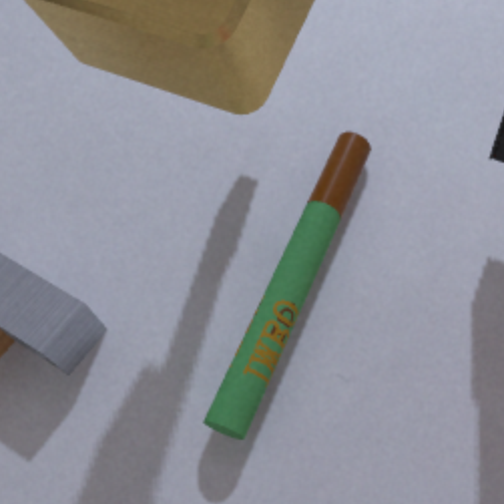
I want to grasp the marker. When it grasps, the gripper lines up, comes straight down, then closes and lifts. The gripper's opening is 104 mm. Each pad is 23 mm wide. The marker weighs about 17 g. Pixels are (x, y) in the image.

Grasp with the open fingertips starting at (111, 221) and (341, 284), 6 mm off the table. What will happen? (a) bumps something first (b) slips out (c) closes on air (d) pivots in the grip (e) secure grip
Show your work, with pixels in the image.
Way in: clear.
The fingers overlap it by 10 mm from their tips.
Width at the pads: 16 mm
Once gripped, the pads press on it head-on.
Weight: about 17 g
Center of mass: (297, 270), 0 mm horizontally from the middle of where it's gripped
The pads can hold that.
Answer: e
